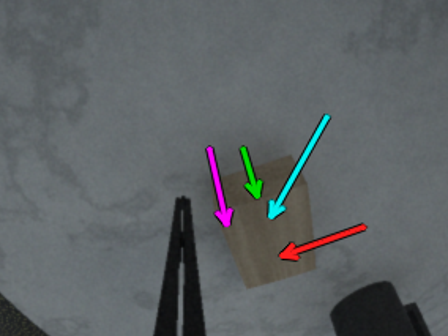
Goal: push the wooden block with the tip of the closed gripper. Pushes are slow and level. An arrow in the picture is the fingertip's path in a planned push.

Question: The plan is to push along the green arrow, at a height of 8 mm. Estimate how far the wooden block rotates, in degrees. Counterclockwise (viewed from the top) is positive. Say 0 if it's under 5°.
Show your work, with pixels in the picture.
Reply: The push goes from (243, 148) to (257, 195).
In the picture, it goes mostly down.
The center of mass is at (268, 229). Projected to the push's height, it's at (266, 222).
The push's line passes through the center of mass.
Pushing down, through the center of mass, slides it with almost no turn.
Answer: 0
